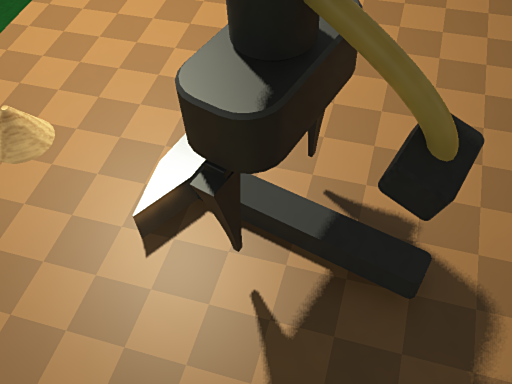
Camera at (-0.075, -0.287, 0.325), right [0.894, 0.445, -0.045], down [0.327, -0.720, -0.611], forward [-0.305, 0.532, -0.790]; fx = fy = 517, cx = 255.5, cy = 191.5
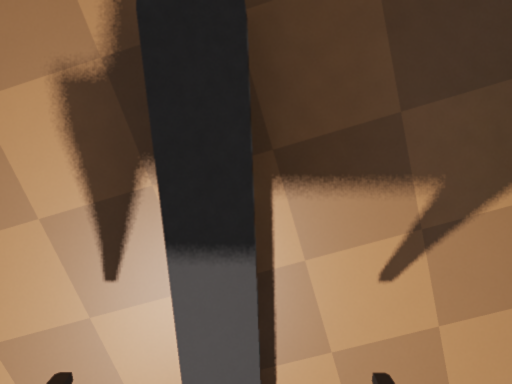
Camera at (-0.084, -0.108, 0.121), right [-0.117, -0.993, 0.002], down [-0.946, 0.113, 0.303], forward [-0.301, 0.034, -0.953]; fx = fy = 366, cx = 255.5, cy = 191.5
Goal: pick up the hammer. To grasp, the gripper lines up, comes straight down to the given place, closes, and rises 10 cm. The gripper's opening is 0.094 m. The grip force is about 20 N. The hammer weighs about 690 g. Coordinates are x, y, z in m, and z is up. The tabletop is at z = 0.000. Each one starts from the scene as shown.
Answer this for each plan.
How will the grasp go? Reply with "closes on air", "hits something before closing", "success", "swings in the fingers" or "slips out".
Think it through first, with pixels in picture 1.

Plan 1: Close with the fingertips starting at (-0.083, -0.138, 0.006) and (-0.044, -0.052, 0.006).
Open fingertips: (370, 323) and (462, 243)
Their height above the table: 0.006 m
Way in: clear.
The fingers overlap it by 0.016 m from their tips.
They meet a corner or a slope.
That's too steep for friction to hold.
Answer: slips out

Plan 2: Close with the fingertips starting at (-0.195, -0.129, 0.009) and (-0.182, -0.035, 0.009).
Open fingertips: (224, 247) and (293, 163)
Their height above the table: 0.009 m
Way in: clear.
The fingers overlap it by 0.013 m from their tips.
Width at the pads: 0.026 m
Once gripped, the pads press on it about 5° from head-on.
Weight: about 690 g
Center of mass: (202, 169), 0.055 m horizontally from the middle of where it's gripped
That's more twist than the pads can resist.
Answer: swings in the fingers
